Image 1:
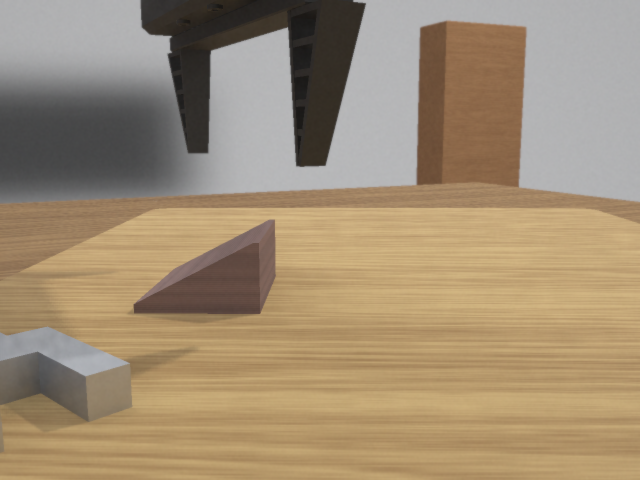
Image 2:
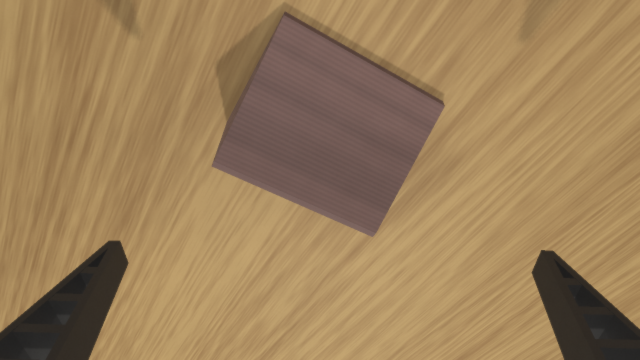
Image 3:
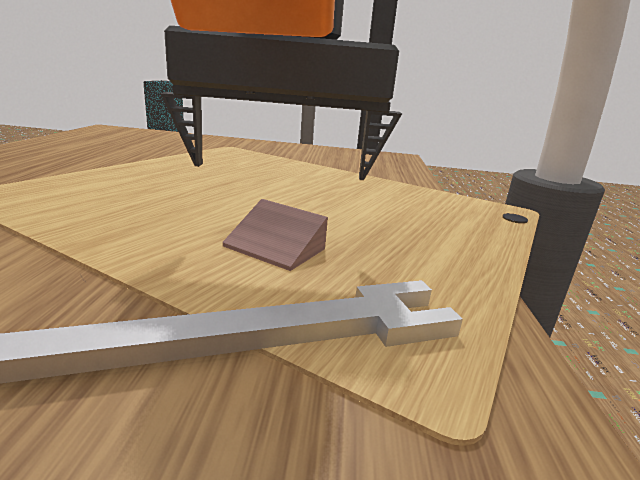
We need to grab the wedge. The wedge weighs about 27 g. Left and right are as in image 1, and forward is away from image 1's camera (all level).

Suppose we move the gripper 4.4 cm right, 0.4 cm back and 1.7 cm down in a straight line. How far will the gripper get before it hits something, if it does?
All the way
